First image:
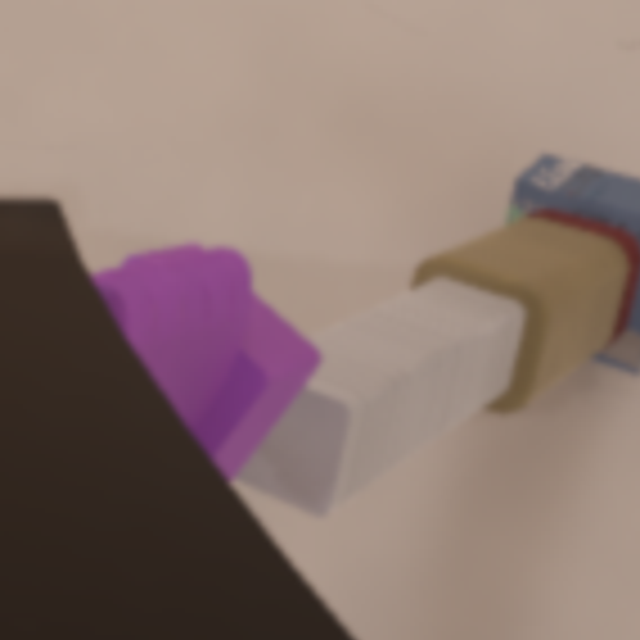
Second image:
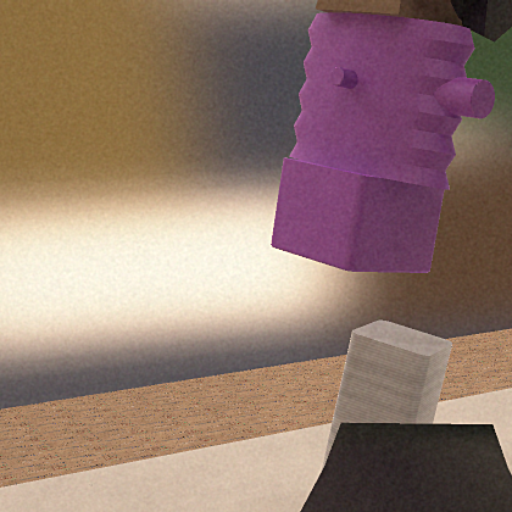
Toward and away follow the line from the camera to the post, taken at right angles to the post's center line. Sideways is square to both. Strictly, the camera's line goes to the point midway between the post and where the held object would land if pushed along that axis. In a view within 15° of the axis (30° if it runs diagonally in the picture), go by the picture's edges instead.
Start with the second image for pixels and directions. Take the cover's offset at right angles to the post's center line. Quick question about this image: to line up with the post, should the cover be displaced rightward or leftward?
It should be displaced rightward.

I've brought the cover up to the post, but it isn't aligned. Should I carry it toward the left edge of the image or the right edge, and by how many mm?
The right edge, 9.7 mm

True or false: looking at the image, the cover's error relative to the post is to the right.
False

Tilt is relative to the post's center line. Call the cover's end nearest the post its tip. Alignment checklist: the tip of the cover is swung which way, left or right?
right

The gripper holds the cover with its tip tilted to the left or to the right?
The tip is tilted to the right.

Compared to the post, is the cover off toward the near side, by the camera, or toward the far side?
Toward the near side, 1.6 mm.

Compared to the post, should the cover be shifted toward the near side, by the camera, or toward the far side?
Toward the far side, 1.6 mm.

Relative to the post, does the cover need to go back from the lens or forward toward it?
Back from the lens, 1.6 mm.

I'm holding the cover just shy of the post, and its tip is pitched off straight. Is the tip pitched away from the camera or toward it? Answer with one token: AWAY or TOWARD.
TOWARD

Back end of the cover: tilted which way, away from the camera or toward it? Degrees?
Away from the camera, 3°
